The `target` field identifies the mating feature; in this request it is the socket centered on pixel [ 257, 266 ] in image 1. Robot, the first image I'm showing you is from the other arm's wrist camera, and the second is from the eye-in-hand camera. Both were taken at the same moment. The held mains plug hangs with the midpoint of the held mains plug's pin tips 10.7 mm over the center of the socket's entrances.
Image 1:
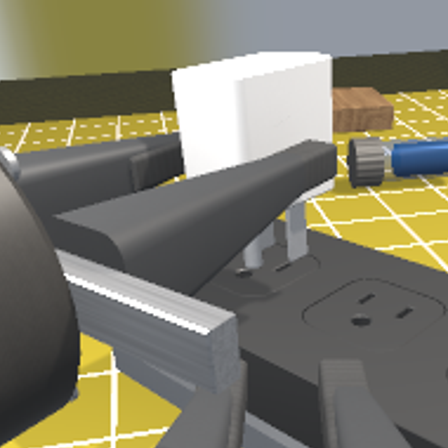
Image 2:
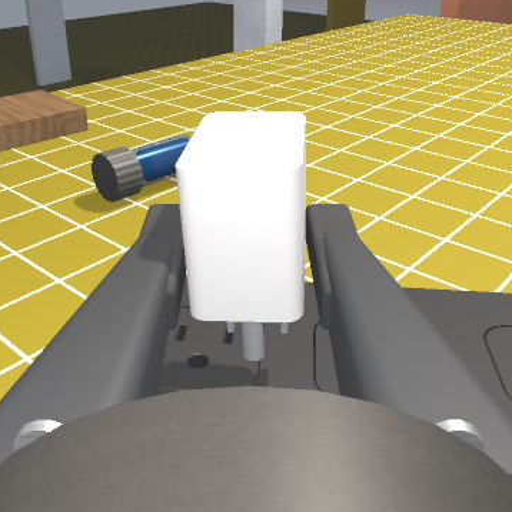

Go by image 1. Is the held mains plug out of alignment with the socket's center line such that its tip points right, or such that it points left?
right
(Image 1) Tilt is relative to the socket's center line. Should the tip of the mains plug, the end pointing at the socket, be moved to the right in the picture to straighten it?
No
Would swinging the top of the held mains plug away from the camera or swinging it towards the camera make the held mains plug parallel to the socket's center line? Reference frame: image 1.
towards
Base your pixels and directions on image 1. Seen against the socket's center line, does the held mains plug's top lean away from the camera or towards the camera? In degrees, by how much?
away, 2 degrees
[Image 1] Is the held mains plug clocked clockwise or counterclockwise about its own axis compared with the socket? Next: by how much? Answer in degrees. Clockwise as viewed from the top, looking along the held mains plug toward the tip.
0 degrees
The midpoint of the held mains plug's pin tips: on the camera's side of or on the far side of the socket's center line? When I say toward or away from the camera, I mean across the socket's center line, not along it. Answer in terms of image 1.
camera's side
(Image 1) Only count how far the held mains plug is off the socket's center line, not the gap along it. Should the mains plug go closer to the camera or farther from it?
Farther
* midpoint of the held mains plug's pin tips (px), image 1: (268, 259)
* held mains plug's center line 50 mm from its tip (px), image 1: (253, 64)
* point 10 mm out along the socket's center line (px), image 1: (255, 236)
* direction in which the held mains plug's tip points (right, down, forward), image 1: [0.06, 0.85, 0.53]
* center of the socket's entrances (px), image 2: (201, 345)
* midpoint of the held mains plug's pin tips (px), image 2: (256, 339)
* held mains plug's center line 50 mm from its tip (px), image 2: (246, 136)
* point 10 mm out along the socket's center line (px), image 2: (200, 313)
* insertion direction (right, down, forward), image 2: [0.00, 0.91, 0.42]
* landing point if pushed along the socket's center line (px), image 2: (256, 375)
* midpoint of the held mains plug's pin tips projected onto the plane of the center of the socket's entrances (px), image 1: (270, 293)
